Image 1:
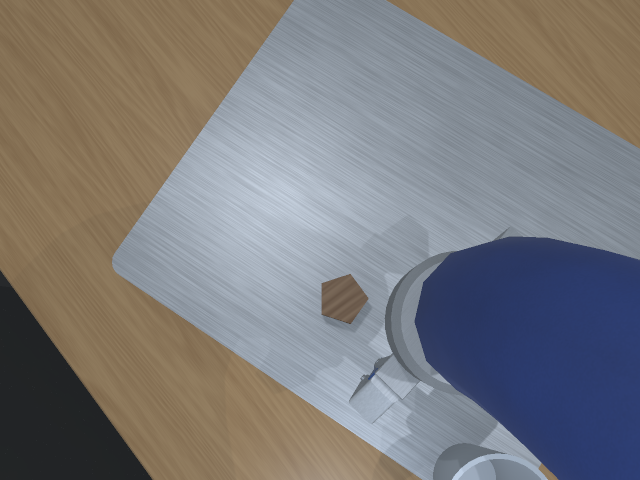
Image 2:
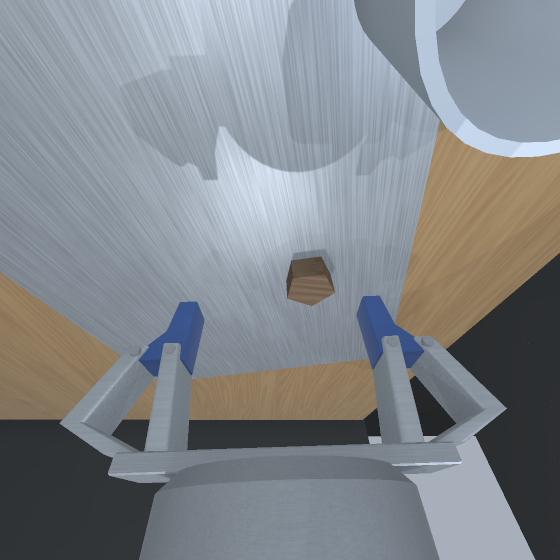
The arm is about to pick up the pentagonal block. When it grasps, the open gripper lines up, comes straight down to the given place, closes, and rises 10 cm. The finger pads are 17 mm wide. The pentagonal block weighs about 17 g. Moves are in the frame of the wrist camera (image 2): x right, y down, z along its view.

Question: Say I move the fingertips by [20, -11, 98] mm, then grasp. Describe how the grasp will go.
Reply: It's held firmly, and lifts cleanly.

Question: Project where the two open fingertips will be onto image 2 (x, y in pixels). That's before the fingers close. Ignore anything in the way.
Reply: [256, 286] and [348, 283]
